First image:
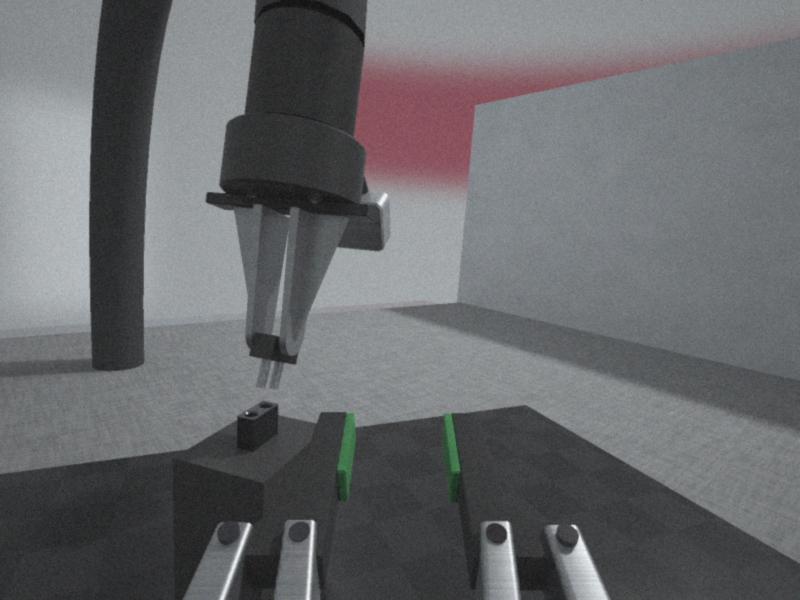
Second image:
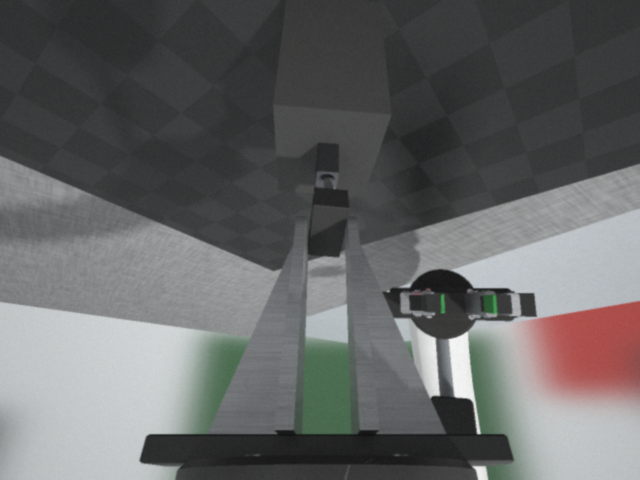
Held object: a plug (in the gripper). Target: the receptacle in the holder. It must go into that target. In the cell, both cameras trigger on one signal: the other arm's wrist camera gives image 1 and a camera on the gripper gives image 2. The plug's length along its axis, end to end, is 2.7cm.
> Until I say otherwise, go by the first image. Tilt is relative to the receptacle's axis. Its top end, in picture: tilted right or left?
right
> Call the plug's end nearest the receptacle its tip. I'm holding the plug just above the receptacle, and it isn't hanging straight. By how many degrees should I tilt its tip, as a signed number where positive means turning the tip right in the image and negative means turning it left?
11°
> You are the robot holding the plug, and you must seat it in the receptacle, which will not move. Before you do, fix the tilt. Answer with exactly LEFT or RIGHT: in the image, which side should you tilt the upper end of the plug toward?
LEFT
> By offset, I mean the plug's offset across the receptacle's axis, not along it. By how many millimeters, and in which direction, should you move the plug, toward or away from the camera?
5.7 mm toward the camera
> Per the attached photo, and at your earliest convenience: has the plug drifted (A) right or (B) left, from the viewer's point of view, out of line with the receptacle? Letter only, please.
A
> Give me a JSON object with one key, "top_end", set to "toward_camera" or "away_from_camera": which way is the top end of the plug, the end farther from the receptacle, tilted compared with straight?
{"top_end": "away_from_camera"}
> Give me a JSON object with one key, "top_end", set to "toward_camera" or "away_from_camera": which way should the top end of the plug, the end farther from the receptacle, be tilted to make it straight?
{"top_end": "toward_camera"}
